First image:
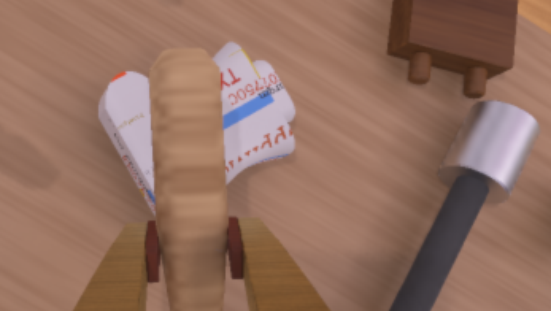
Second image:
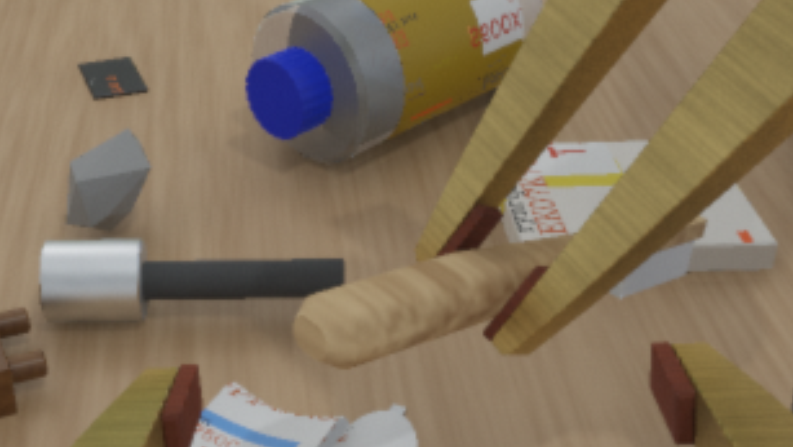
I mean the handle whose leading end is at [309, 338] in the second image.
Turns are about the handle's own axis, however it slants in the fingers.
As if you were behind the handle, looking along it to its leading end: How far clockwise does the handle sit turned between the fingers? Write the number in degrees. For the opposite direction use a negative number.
17
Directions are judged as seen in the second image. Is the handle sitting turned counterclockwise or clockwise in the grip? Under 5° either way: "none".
Counterclockwise
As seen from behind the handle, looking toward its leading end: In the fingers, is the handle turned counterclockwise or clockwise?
Clockwise
